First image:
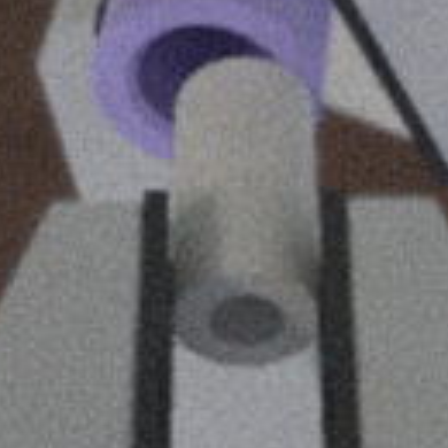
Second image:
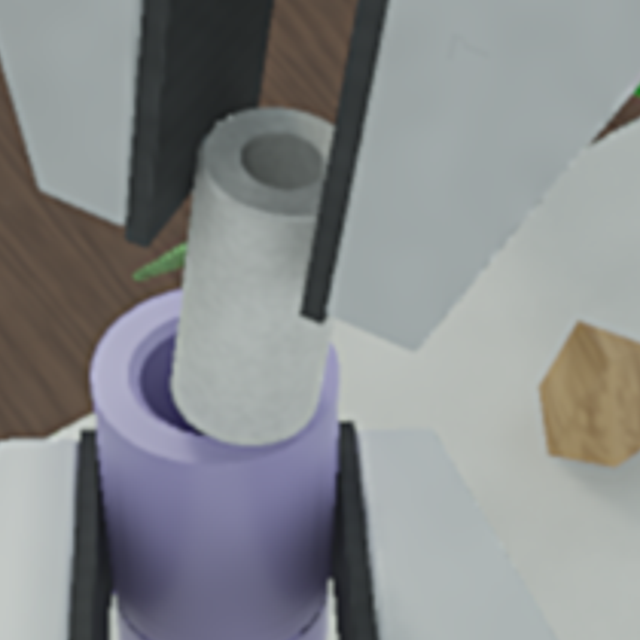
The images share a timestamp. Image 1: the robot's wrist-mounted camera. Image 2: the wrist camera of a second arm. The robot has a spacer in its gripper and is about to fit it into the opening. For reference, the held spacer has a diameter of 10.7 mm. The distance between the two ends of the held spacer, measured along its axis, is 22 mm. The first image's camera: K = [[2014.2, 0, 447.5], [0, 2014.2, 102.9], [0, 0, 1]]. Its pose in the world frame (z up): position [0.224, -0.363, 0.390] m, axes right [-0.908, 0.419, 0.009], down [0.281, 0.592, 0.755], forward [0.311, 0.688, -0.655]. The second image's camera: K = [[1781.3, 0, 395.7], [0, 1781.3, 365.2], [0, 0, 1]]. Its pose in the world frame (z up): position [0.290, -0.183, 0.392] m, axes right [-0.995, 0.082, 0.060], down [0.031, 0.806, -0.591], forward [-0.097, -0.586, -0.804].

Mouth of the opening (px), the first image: x=207, y=87
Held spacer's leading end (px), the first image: x=244, y=109
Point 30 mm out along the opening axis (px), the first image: x=149, y=378
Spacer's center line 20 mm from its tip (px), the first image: x=246, y=295
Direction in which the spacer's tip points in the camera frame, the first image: [-0.08, -0.67, 0.74]
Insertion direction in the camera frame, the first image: [0.04, -0.67, 0.75]
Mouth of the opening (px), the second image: x=216, y=371
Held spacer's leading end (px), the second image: x=245, y=387
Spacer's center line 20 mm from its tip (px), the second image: x=277, y=188
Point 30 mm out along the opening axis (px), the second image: x=207, y=36
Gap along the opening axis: 0.8 mm
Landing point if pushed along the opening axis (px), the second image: x=245, y=395
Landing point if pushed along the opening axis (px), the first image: x=246, y=102
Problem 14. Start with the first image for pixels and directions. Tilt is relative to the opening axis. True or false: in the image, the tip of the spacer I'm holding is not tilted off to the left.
False
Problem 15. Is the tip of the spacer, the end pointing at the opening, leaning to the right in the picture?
No
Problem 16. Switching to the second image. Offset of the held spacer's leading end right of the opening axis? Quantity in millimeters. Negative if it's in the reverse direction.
2.1
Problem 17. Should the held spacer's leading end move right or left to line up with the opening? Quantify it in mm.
Left, 2.1 mm
